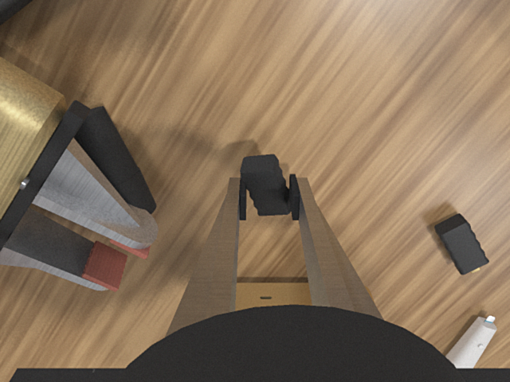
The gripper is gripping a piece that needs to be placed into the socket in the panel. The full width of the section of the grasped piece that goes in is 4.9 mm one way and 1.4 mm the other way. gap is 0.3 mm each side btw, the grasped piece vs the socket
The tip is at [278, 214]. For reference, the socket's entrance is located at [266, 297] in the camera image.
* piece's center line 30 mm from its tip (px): [258, 164]
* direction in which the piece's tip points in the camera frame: [0.28, 0.64, 0.71]
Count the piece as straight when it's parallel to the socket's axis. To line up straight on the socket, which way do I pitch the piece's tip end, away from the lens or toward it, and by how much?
Toward the lens, 23°
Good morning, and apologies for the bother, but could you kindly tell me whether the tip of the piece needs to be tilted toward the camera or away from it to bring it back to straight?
Toward
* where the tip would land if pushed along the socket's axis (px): [275, 297]
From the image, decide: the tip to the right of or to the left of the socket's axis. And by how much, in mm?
right, 4.5 mm
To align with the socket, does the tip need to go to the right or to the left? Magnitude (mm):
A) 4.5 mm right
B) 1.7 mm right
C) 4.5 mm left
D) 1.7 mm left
C
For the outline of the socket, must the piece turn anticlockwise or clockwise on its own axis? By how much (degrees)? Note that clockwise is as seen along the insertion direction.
Can't tell exactly from this view: somewhere between 2° clockwise and 33° anticlockwise. A closer look or another angle would help.
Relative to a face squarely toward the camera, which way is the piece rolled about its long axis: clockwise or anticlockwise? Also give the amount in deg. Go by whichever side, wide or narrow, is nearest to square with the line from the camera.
Can't tell exactly from this view: somewhere between 51° clockwise and 16° clockwise. A closer look or another angle would help.
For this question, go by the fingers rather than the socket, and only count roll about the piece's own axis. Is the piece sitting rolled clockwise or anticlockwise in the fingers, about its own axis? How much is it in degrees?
Unclear from this view: somewhere between 16° clockwise and 19° anticlockwise. A closer look or another angle would help.
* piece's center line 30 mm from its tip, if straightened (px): [279, 146]
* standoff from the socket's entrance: 43.7 mm
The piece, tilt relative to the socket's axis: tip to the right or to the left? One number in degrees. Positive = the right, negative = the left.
+15
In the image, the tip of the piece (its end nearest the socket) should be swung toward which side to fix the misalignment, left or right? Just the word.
left
